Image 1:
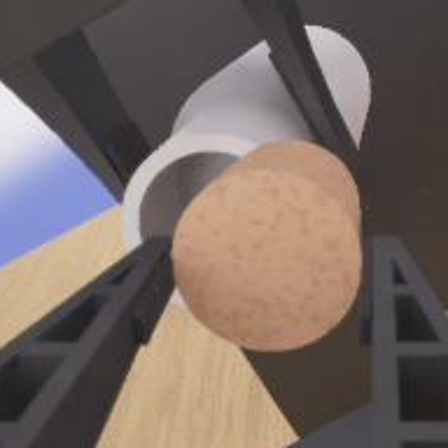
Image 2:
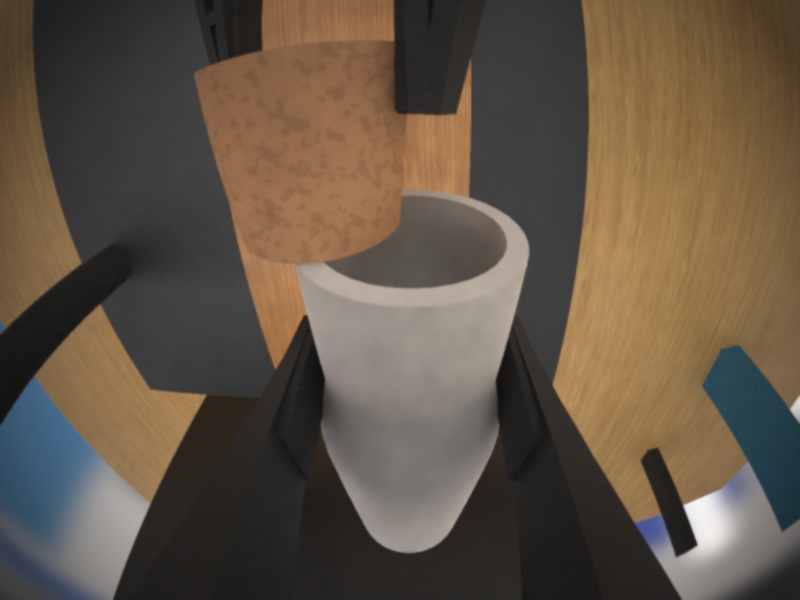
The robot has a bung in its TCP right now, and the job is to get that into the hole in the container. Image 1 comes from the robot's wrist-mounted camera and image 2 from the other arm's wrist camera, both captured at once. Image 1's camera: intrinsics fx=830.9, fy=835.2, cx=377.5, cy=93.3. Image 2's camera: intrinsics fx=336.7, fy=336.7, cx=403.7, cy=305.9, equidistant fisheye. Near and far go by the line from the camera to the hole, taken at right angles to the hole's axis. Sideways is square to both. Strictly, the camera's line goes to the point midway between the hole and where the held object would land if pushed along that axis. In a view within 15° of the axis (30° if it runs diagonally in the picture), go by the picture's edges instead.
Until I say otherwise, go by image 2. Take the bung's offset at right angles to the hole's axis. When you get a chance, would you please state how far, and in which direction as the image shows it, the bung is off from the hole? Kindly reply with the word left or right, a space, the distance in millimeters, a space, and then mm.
left 13.5 mm
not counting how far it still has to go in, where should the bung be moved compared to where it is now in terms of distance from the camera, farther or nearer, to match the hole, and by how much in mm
nearer, 5.5 mm
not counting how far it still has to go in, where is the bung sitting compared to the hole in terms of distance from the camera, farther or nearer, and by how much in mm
farther, 5.5 mm
